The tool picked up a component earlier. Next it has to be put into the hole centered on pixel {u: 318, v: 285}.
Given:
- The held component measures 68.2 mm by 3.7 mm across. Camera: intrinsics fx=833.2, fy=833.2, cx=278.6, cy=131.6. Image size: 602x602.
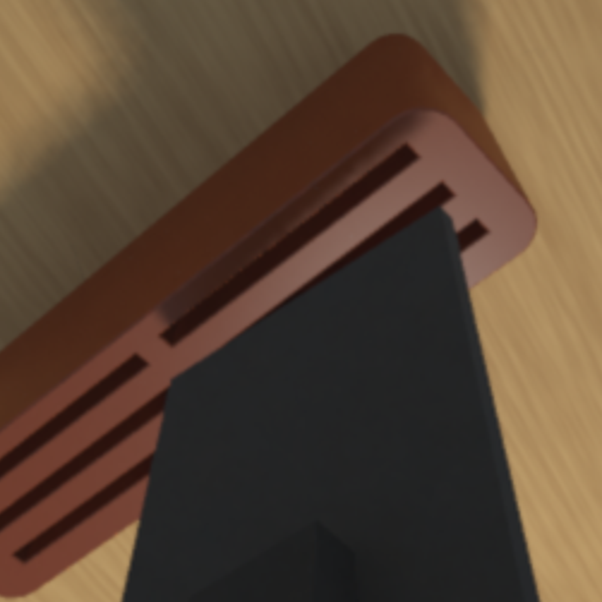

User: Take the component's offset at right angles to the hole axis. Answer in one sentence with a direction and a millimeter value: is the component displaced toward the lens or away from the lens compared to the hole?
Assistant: It is displaced 4.3 mm toward the lens.

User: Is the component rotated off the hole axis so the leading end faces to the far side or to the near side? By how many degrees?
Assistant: Near side, 4.8°

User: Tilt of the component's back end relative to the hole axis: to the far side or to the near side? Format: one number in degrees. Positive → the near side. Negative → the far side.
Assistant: -4.8

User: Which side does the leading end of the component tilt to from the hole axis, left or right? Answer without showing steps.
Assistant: Right

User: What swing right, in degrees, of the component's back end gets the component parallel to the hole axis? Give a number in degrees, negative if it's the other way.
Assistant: 2.4

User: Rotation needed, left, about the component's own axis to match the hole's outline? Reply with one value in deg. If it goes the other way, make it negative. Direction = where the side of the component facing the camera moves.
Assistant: 1.3

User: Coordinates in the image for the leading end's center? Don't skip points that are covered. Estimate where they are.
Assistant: x=302, y=303

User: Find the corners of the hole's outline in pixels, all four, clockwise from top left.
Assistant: x=195, y=366, x=442, y=181, x=454, y=195, x=208, y=378

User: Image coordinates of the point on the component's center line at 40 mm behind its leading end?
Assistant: x=294, y=476

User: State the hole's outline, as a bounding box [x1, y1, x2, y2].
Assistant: [195, 181, 454, 378]

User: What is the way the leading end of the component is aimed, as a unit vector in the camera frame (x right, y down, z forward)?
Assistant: [0.05, -0.48, 0.88]

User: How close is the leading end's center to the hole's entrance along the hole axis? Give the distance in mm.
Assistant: 12.3 mm

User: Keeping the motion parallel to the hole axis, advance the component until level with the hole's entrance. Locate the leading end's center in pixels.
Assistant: x=301, y=268

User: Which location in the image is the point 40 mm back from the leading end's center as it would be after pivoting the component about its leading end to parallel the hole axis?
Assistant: x=304, y=460
